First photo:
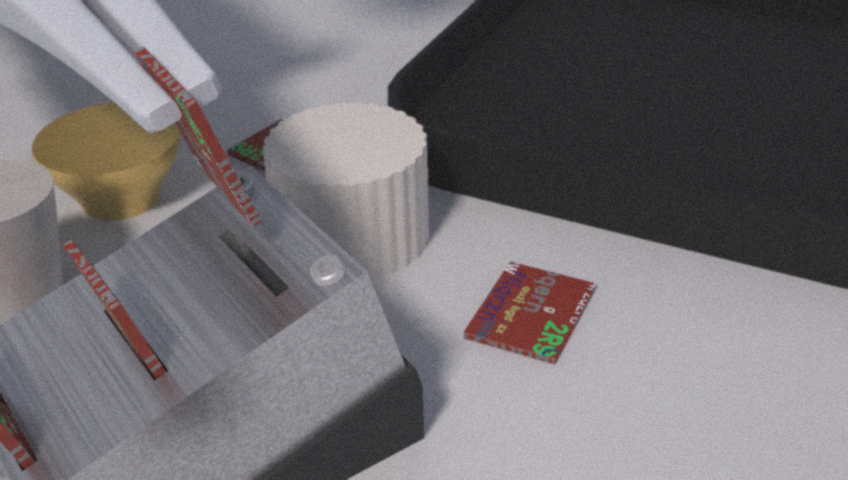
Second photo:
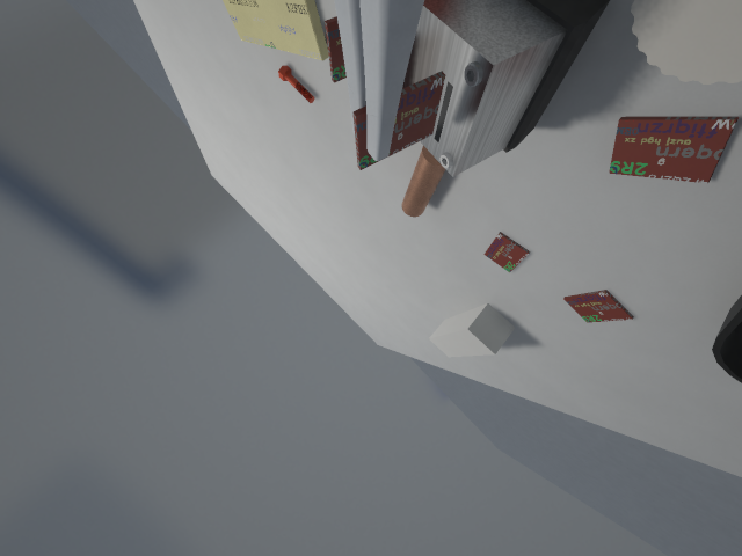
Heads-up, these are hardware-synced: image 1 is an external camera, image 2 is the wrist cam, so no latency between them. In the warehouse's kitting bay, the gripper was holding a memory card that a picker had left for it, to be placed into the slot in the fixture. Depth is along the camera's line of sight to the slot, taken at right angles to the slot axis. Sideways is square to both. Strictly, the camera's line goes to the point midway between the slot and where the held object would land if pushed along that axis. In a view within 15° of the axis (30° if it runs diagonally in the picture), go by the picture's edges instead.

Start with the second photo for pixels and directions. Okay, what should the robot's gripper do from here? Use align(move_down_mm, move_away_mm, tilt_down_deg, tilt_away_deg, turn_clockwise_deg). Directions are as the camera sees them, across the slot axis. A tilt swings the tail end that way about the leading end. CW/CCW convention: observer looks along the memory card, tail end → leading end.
align(3.7, 10.8, 0, -4, -2)
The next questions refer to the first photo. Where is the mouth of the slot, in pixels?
[252, 260]
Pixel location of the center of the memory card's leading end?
[230, 194]
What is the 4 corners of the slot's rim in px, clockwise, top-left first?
[218, 236], [230, 227], [289, 287], [276, 297]
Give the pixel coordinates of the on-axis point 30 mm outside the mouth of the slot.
[195, 148]
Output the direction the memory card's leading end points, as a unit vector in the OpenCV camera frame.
[0.25, 0.64, 0.72]
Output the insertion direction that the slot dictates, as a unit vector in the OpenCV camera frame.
[0.23, 0.69, 0.68]
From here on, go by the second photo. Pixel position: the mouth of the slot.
[442, 115]
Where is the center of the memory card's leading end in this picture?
[437, 106]
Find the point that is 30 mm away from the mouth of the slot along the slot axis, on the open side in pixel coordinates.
[378, 147]
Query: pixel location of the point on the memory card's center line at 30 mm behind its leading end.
[362, 141]
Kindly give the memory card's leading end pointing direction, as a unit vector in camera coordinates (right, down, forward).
[0.86, -0.48, 0.15]
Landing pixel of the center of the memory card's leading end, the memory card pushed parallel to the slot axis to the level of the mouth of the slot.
[456, 96]
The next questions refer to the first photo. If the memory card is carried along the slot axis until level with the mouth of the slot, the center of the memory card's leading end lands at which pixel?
[245, 224]
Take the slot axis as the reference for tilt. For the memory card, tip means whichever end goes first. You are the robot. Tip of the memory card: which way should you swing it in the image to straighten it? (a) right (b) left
b
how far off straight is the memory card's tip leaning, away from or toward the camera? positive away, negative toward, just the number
+3°
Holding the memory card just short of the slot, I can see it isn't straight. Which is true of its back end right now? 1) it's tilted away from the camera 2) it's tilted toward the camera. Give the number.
2
